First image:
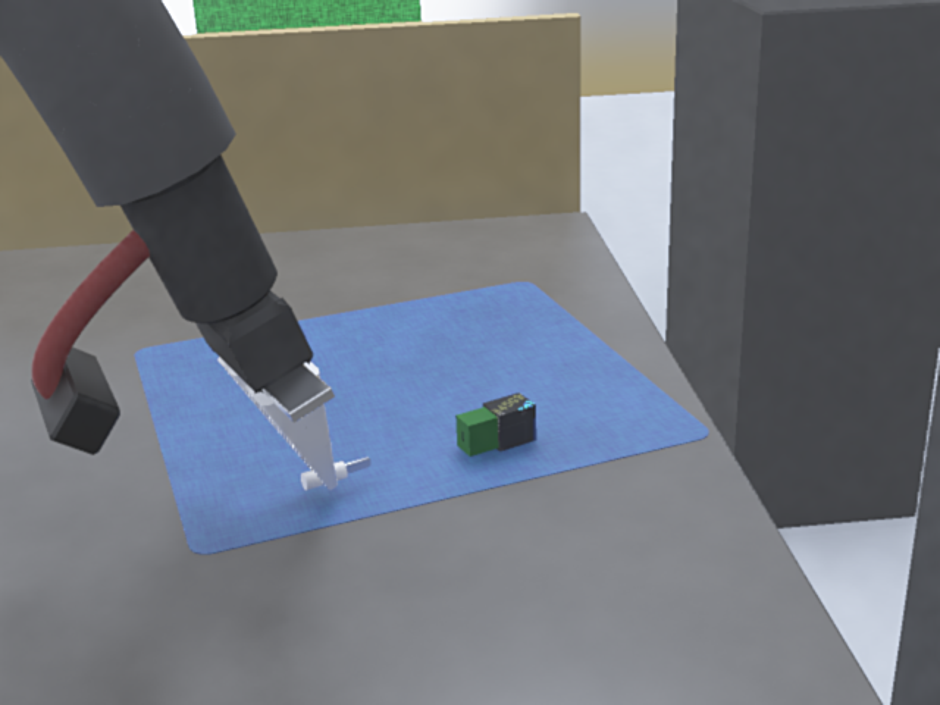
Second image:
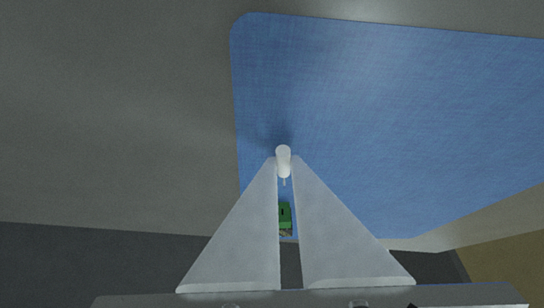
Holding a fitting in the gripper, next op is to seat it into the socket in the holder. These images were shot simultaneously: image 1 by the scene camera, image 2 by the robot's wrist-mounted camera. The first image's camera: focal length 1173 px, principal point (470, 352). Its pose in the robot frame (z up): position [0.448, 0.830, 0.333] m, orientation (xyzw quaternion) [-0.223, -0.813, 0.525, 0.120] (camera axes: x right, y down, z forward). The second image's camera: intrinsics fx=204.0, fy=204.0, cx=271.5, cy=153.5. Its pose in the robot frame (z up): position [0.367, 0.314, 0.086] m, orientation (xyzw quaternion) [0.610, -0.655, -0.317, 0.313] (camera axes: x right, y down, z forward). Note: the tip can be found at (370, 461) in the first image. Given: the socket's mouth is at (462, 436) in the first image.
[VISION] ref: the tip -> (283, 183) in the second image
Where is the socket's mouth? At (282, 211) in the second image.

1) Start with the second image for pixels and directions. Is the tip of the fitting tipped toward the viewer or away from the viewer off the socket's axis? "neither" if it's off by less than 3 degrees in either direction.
neither
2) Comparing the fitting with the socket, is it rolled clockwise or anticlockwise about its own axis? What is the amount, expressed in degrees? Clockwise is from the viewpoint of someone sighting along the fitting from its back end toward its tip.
Can't tell exactly from this view: somewhere between 9 degrees clockwise and 28 degrees anticlockwise. A closer look or another angle would help.
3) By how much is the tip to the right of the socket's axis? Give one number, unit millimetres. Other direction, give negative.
2
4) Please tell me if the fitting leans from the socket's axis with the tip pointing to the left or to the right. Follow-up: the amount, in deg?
0 degrees
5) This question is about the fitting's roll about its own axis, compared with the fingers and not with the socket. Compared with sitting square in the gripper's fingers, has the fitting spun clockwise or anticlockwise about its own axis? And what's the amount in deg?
Can't tell exactly from this view: probably between 9 degrees clockwise and 28 degrees anticlockwise. A closer look or another angle would help.
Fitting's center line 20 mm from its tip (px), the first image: (336, 471)
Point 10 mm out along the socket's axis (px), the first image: (447, 440)
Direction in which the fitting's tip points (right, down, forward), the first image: [0.87, -0.24, 0.43]
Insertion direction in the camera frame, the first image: [0.87, -0.24, 0.43]
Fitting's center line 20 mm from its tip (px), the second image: (283, 168)
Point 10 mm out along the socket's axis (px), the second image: (282, 207)
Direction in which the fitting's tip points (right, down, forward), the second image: [0.06, 0.60, 0.80]
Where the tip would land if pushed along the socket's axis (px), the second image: (284, 211)
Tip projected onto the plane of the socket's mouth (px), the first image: (460, 434)
